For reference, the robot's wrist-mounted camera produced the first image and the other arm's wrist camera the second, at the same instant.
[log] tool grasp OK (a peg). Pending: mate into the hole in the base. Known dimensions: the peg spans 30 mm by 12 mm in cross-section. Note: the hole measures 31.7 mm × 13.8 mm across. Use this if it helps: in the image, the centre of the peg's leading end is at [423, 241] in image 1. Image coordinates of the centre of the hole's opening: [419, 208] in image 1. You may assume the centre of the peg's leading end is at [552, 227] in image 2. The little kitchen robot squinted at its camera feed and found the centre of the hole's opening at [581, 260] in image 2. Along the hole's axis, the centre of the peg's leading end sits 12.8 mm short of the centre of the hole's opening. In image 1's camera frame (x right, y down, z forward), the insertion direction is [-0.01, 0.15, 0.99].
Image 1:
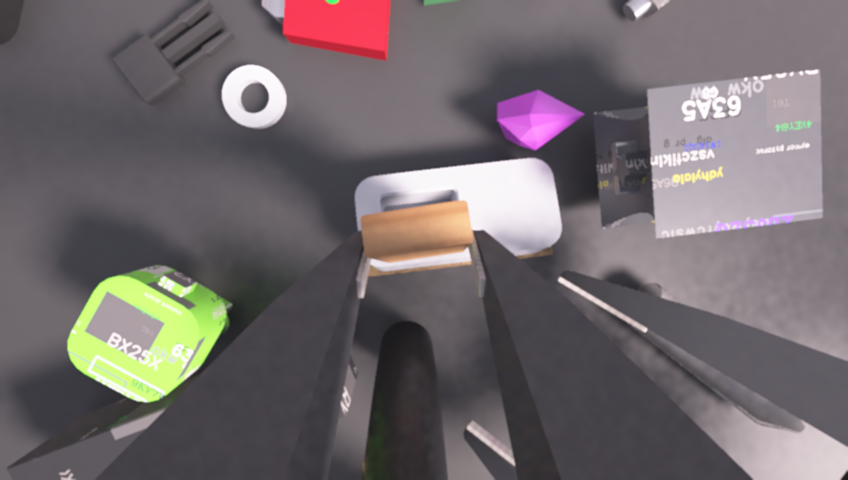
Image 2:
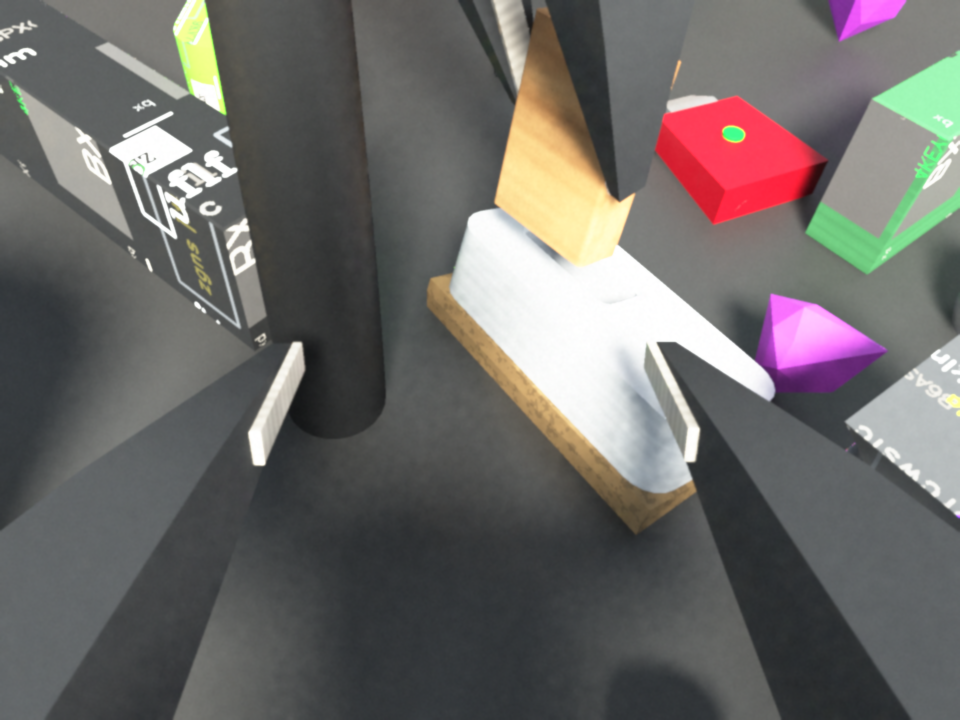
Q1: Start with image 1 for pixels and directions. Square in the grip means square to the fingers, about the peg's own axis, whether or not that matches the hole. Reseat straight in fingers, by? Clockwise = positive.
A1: +7.9°
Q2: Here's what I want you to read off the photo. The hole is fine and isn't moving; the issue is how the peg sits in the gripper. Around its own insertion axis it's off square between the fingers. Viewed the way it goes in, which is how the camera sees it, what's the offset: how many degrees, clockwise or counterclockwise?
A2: 7.9 degrees counterclockwise
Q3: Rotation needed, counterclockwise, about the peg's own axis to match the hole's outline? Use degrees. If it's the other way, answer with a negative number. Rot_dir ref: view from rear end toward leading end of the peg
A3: -1.4
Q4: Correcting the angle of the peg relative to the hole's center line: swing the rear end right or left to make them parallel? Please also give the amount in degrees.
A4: 2.8° right
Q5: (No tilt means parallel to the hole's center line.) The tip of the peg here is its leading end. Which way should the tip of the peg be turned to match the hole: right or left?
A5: Left
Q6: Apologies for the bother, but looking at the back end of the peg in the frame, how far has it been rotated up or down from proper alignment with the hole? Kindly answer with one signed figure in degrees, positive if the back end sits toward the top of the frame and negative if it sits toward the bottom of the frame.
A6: -3.7°
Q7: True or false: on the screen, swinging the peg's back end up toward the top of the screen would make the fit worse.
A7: False
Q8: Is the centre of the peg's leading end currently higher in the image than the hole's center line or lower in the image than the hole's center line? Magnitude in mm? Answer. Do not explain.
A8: 15.9 mm lower
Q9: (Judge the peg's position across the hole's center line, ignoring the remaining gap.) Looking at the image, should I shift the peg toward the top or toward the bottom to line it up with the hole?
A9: Shift it toward the top of the image.
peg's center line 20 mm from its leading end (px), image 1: [420, 237]
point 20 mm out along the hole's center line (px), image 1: [419, 196]
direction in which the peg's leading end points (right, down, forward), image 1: [0.04, 0.08, 1.00]
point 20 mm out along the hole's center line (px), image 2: [610, 192]
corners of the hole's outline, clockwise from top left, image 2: [523, 229], [560, 221], [641, 291], [605, 303]
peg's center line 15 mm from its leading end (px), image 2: [568, 169]
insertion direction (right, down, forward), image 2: [-0.26, 0.72, 0.64]
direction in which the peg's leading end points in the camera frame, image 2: [-0.18, 0.74, 0.65]
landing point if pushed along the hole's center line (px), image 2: [535, 271]
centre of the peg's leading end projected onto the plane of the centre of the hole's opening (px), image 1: [423, 246]
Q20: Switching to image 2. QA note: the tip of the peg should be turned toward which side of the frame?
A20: Left
